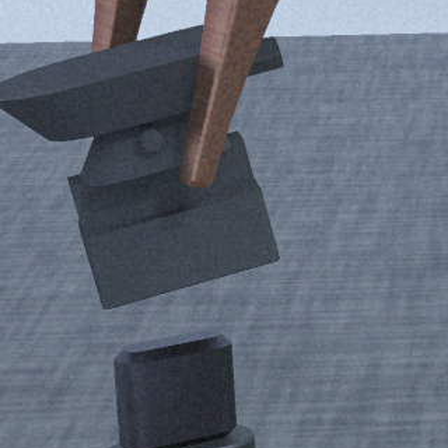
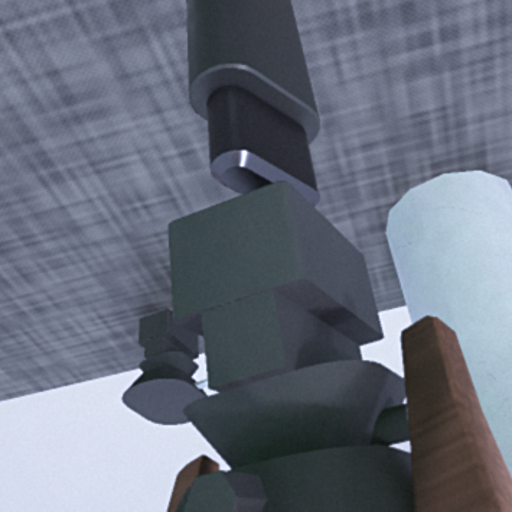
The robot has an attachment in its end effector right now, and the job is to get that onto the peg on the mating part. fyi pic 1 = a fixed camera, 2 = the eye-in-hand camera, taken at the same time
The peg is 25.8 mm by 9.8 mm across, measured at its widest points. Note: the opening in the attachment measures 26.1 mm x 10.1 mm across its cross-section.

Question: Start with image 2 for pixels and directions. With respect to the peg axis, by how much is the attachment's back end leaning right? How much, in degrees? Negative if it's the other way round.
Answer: +1

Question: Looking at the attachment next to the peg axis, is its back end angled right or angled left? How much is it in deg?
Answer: Right, 1°

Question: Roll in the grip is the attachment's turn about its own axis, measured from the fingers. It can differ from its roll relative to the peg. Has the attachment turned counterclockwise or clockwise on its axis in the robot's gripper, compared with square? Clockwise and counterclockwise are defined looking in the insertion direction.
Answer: Clockwise

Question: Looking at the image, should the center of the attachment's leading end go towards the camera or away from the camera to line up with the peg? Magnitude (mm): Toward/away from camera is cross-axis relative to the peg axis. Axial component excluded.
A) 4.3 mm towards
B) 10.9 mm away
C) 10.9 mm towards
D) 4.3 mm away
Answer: D

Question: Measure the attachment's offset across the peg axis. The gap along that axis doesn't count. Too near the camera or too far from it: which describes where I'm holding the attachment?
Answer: Too near the camera.

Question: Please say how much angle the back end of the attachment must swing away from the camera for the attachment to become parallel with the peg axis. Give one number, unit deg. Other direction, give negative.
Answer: -12

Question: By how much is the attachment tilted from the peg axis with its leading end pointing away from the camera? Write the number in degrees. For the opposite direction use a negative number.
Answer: -12

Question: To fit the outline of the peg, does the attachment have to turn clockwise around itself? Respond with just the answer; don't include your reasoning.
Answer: No

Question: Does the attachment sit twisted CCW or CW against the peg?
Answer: It sits twisted 19° CW.
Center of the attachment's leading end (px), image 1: (188, 274)
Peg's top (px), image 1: (172, 340)
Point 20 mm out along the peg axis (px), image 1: (166, 248)
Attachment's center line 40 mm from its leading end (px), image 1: (135, 90)
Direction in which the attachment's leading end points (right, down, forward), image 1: [0.22, 0.94, 0.26]
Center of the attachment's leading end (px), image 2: (274, 241)
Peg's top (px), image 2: (268, 193)
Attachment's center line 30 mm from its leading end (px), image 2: (306, 433)
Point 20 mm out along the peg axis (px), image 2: (280, 284)
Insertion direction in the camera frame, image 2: [-0.11, -0.65, 0.75]
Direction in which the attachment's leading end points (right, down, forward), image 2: [-0.15, -0.78, 0.60]
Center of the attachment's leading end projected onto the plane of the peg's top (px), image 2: (266, 178)
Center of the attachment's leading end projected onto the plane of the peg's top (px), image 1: (192, 341)

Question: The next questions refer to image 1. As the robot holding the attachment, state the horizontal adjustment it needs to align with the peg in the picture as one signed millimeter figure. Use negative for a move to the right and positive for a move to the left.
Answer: +4.1 mm

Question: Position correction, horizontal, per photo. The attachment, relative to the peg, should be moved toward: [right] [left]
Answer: Left
